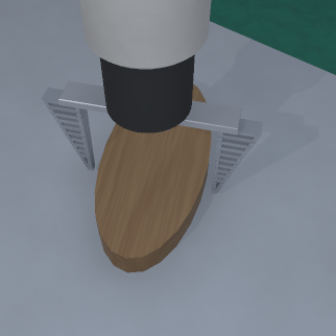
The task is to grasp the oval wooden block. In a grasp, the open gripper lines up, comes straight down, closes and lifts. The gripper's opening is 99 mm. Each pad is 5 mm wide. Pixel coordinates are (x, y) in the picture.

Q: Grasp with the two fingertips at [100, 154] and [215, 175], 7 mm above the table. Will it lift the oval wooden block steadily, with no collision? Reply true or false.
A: true
